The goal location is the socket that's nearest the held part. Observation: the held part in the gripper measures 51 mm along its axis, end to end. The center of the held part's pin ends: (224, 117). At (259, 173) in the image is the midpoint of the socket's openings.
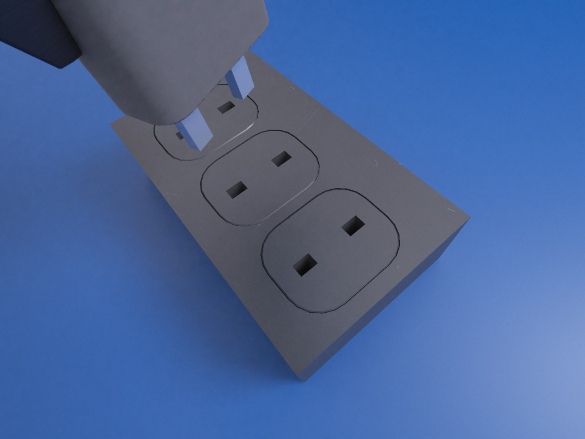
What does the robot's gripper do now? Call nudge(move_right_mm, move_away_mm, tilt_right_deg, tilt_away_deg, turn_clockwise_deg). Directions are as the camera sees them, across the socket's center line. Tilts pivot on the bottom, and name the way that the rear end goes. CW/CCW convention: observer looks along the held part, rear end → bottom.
nudge(5.4, 1.2, 5, -3, 20)
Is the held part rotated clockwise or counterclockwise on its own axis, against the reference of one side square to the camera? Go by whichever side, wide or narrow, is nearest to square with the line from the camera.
counterclockwise
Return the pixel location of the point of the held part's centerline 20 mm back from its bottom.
(195, 57)
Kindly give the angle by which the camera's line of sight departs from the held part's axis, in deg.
52
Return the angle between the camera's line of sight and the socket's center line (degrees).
38
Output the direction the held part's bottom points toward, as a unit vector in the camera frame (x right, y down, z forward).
[0.19, 0.49, 0.85]
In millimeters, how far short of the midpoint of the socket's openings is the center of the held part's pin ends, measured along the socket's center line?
33 mm
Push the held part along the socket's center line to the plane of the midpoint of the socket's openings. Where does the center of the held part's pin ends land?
(247, 180)
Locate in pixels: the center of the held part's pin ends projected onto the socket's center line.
(240, 109)
